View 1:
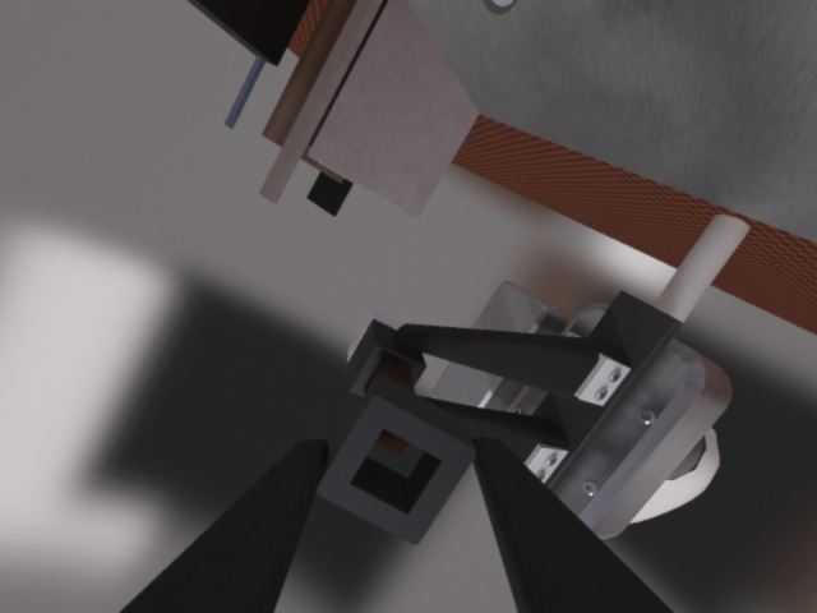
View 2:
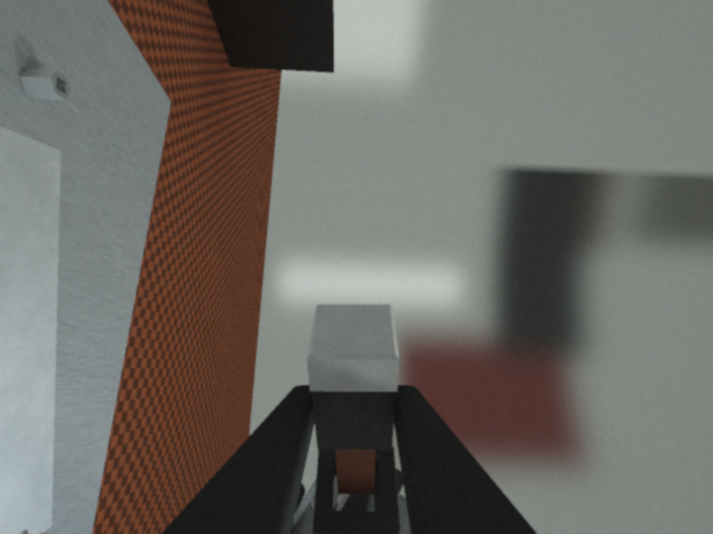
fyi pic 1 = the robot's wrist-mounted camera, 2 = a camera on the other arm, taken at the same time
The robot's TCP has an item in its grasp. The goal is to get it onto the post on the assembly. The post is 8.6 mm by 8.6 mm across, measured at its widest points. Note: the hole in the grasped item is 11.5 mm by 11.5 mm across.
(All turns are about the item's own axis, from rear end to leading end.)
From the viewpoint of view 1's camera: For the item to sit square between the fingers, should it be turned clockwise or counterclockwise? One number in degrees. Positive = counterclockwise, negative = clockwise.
30.9
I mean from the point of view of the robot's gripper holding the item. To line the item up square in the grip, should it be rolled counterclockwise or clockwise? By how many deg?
counterclockwise, 30.9°
